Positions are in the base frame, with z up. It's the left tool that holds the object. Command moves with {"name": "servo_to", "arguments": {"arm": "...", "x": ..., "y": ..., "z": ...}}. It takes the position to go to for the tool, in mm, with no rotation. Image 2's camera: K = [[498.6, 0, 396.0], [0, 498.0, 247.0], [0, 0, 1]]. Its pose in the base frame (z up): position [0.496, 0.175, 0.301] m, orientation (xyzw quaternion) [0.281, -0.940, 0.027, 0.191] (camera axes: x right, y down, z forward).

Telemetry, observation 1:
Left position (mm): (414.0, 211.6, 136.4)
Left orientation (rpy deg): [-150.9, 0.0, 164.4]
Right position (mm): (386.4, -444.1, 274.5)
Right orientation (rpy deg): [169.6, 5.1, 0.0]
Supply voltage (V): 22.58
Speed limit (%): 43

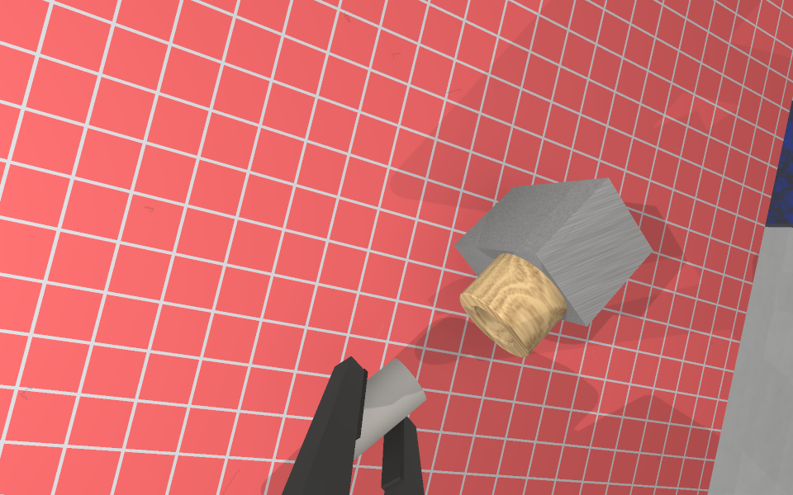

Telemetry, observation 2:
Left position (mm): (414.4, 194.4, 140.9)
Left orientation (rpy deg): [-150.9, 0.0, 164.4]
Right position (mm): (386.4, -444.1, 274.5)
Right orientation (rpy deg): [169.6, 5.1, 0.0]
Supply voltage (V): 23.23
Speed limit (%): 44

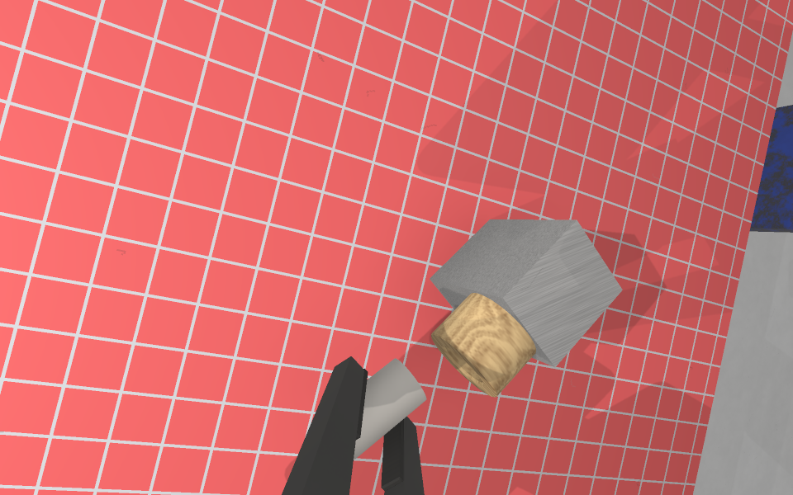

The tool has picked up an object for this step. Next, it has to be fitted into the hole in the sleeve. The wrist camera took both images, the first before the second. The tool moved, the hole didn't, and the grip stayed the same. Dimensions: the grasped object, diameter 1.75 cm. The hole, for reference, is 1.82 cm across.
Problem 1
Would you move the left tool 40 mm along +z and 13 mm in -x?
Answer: {"name": "servo_to", "arguments": {"arm": "left", "x": 401.4, "y": 194.4, "z": 180.9}}
